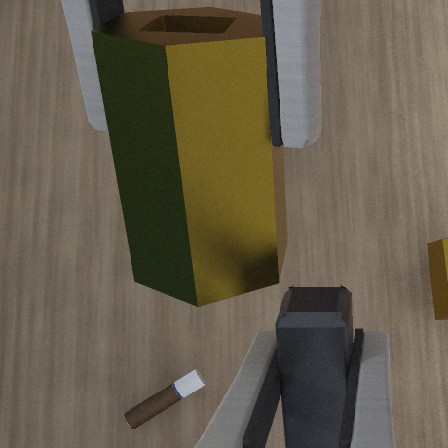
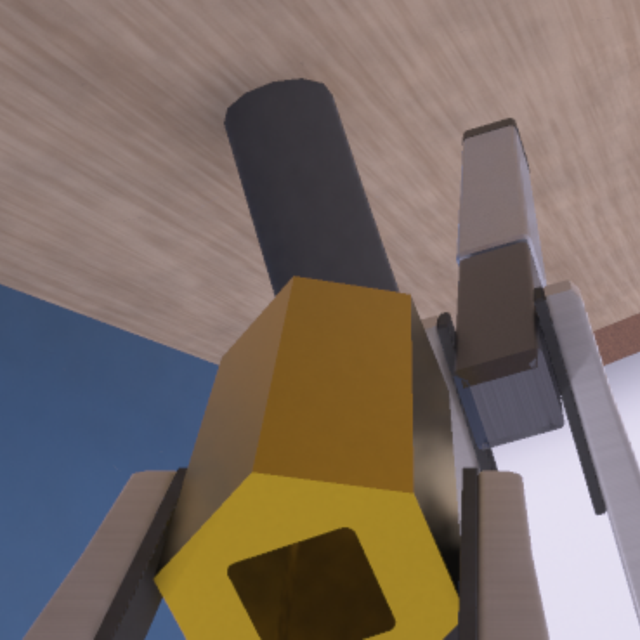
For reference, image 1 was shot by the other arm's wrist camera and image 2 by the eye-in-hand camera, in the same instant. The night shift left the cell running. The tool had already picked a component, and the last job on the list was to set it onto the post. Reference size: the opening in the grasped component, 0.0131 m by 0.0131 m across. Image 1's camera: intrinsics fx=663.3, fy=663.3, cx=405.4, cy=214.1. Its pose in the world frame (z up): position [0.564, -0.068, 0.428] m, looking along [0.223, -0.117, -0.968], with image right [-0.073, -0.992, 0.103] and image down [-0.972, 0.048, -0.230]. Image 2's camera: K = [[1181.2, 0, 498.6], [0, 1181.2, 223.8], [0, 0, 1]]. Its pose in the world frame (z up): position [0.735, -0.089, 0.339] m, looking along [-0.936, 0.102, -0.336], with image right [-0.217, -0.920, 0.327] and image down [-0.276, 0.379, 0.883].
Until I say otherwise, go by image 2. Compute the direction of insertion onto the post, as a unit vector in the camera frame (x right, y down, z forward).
[-0.02, -0.29, 0.96]
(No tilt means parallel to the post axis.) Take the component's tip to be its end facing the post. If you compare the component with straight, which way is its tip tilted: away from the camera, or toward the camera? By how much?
Toward the camera, 3 degrees
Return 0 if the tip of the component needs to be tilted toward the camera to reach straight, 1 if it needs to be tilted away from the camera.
1
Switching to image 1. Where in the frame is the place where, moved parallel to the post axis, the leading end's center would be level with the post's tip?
[216, 268]
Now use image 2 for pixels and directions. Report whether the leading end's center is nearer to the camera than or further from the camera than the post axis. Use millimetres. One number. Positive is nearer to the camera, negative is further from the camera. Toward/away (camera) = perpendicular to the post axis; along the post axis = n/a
+3.0
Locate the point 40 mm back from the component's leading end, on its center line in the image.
[316, 559]
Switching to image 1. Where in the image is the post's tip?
[314, 299]
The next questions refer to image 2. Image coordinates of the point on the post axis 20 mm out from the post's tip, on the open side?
[513, 479]
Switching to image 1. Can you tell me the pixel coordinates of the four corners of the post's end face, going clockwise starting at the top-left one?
[289, 285], [345, 284], [341, 314], [280, 314]
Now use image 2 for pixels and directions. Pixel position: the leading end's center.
[337, 373]
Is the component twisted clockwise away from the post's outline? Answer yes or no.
No
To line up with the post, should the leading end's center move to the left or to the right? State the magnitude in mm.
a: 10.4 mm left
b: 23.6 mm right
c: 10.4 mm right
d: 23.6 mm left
b
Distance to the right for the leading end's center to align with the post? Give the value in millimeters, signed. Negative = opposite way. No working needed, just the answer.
+23.6
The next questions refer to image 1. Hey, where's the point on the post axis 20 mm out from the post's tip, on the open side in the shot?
[308, 195]
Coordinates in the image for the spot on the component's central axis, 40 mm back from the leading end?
[194, 60]
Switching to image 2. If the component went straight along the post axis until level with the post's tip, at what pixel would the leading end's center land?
[338, 369]
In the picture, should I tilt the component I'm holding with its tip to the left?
No
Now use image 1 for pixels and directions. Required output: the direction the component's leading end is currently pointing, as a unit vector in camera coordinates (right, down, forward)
[-0.04, 0.89, 0.46]
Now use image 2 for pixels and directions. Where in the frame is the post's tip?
[509, 405]
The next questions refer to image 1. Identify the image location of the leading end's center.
[215, 262]
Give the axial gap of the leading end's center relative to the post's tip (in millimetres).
1.4 mm
